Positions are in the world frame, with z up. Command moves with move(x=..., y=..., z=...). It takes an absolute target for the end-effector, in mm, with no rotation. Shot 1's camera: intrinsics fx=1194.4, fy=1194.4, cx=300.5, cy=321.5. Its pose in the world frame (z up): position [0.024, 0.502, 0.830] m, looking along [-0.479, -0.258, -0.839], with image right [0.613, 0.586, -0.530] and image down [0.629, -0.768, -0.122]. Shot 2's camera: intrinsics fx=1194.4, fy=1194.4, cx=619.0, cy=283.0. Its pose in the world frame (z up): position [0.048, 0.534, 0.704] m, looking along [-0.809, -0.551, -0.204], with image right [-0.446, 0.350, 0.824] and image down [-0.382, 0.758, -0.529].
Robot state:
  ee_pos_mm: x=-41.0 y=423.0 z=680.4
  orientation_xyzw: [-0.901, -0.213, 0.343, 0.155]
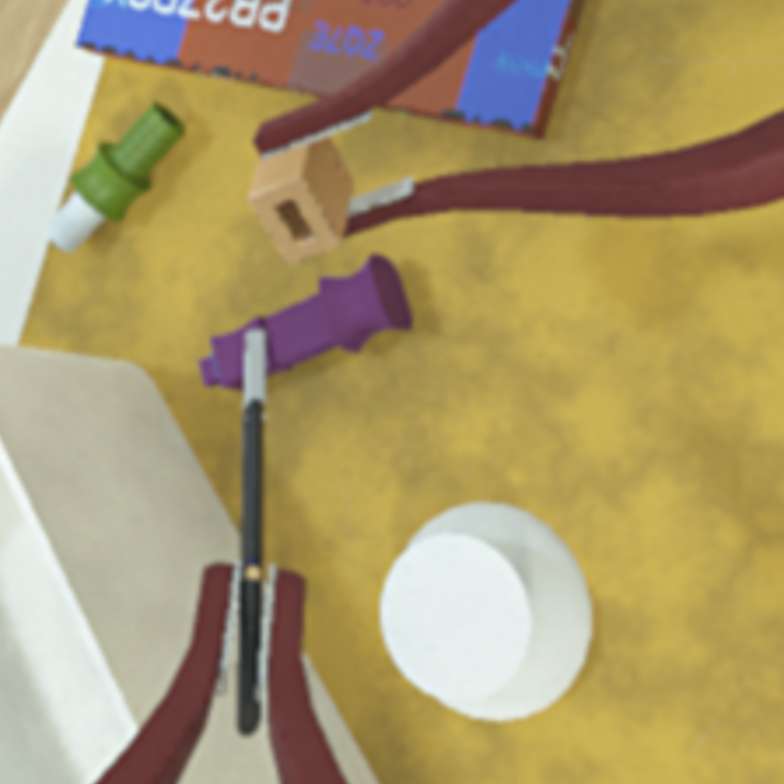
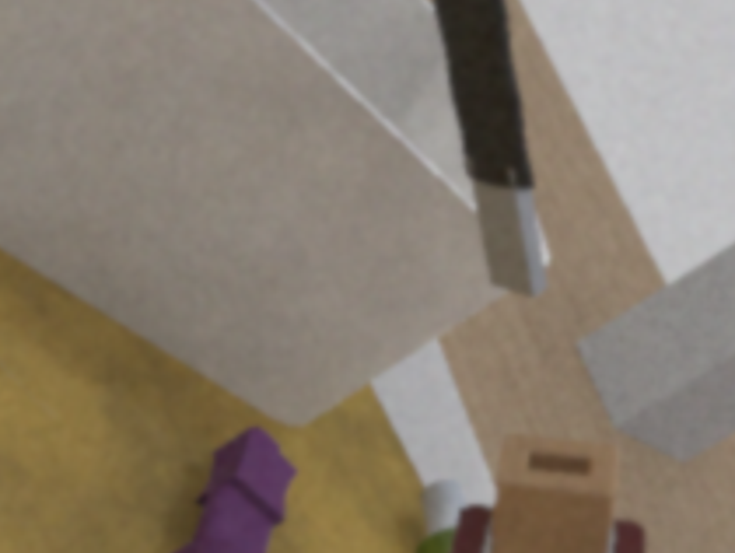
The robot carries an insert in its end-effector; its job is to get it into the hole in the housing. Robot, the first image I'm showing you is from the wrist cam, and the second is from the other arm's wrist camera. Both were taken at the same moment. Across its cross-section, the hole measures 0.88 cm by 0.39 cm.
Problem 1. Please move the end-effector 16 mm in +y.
move(x=-41.0, y=439.0, z=680.4)

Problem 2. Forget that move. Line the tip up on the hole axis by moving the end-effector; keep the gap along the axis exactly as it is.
move(x=-40.5, y=433.6, z=685.6)

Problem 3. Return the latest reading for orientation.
[-0.901, -0.213, 0.343, 0.155]
